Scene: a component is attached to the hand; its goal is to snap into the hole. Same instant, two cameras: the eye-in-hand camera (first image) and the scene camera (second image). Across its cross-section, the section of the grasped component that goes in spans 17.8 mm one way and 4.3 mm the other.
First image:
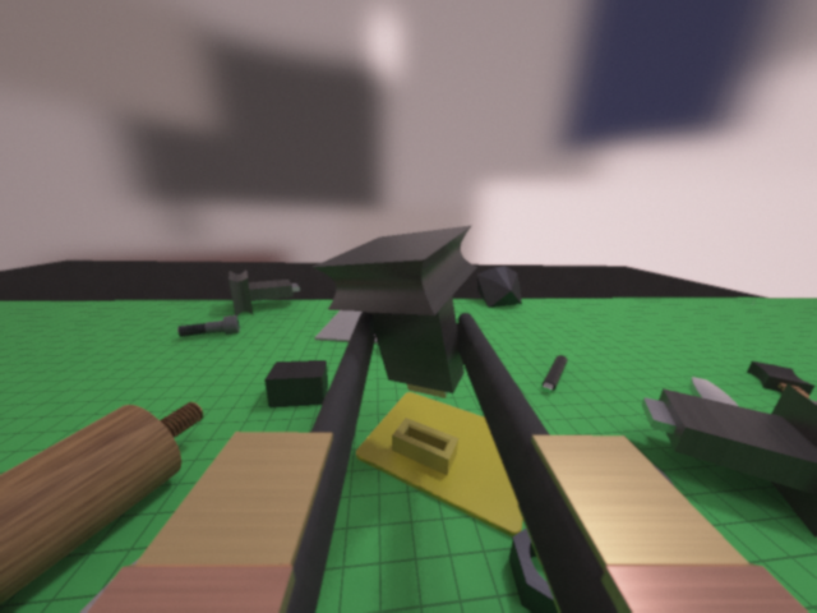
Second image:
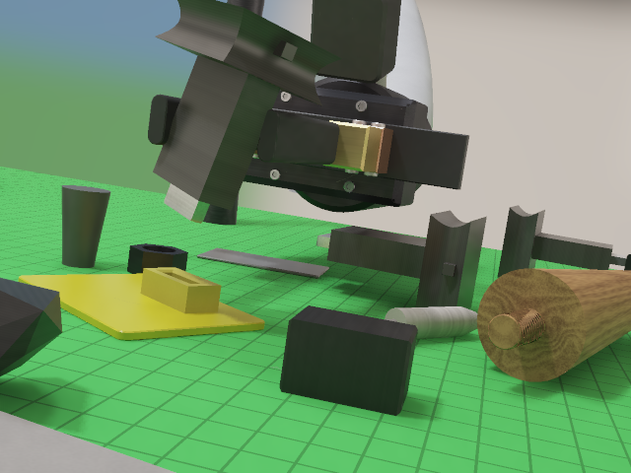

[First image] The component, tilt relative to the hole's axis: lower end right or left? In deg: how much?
13.0° right
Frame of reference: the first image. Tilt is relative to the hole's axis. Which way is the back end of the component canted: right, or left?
It's canted left.
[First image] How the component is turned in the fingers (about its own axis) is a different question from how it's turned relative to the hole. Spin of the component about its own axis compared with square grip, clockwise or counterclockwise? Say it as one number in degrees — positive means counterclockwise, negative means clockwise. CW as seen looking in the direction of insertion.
-30.1
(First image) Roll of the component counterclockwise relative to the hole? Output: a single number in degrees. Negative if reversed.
-2.3
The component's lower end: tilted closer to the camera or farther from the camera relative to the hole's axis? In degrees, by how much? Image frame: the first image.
6.0° farther
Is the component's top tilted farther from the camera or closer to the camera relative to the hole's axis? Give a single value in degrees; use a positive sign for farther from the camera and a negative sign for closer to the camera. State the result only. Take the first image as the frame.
-6.0
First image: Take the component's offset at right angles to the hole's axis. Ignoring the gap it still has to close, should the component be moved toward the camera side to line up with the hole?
Yes
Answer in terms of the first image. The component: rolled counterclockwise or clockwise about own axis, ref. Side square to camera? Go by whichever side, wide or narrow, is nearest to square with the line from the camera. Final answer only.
Clockwise
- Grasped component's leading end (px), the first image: (428, 391)
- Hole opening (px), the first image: (425, 436)
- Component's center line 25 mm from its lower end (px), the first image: (417, 340)
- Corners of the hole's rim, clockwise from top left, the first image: (408, 425), (448, 440), (443, 449), (403, 432)
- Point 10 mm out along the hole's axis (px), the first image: (426, 417)
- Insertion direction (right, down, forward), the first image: [-0.03, 0.95, 0.32]
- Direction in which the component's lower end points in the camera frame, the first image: [0.20, 0.90, 0.39]
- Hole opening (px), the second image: (181, 276)
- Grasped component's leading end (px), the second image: (182, 213)
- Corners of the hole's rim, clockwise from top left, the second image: (158, 270), (172, 270), (205, 282), (191, 283)
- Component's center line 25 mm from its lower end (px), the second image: (211, 138)
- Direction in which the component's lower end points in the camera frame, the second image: [-0.38, 0.92, 0.12]
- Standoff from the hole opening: 20.6 mm
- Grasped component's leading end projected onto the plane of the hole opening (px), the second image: (174, 277)
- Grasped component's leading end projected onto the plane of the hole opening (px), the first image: (426, 430)
